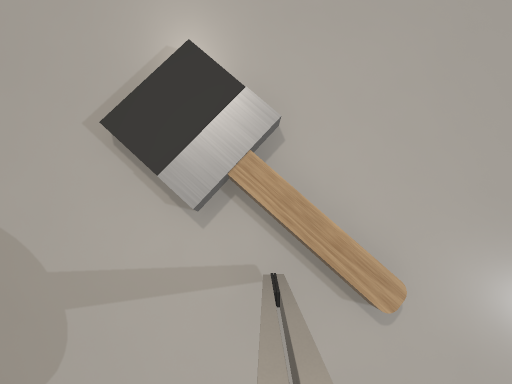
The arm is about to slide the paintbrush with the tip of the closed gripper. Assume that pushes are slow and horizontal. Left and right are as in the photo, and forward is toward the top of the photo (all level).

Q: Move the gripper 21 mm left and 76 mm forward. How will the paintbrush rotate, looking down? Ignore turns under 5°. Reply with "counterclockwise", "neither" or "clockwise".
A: counterclockwise
